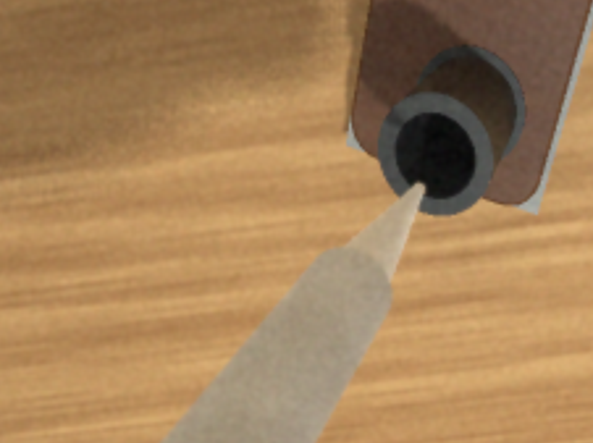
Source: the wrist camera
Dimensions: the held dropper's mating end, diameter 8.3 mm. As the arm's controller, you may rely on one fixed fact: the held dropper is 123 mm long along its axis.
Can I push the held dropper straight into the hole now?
Yes. It's lined up and straight, so slide it straight in.
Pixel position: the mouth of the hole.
(435, 156)
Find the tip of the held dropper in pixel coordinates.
(419, 188)
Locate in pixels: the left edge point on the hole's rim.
(395, 156)
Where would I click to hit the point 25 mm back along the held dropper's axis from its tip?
(391, 229)
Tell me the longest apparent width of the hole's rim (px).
90
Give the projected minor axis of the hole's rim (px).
78
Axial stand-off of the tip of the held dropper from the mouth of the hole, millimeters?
26.5 mm
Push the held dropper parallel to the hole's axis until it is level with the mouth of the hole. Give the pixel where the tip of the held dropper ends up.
(443, 153)
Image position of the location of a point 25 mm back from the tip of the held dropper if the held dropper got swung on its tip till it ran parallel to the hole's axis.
(390, 229)
